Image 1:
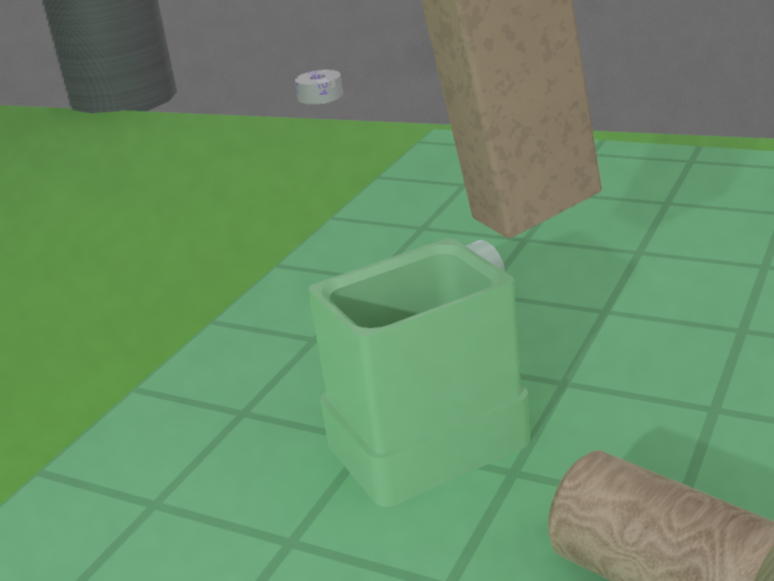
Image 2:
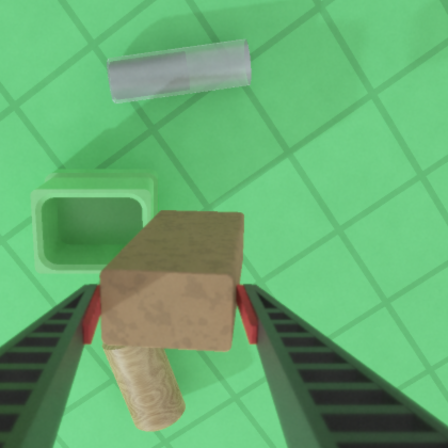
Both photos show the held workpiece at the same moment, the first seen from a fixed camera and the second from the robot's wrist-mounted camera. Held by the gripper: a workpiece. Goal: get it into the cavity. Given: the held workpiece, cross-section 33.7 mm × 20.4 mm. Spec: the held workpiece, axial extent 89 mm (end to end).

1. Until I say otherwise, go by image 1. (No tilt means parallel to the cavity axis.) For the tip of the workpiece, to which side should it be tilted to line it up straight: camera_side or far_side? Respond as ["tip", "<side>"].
["tip", "camera_side"]

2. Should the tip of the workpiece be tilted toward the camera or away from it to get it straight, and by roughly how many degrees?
Toward the camera, 3.8°

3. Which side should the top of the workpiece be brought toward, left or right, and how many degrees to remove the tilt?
Right, 7.6°

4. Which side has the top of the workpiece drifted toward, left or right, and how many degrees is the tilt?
Left, 7.6°

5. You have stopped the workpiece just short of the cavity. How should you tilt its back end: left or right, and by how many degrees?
Right, 7.6°

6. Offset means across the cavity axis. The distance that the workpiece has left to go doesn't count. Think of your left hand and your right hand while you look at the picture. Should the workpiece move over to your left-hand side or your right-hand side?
It should move over to the left-hand side.

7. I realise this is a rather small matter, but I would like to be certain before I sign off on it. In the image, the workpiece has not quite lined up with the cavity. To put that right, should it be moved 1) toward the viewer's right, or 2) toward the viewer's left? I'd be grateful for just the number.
2

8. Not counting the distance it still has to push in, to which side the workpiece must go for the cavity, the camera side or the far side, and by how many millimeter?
To the camera side, 22.7 mm.
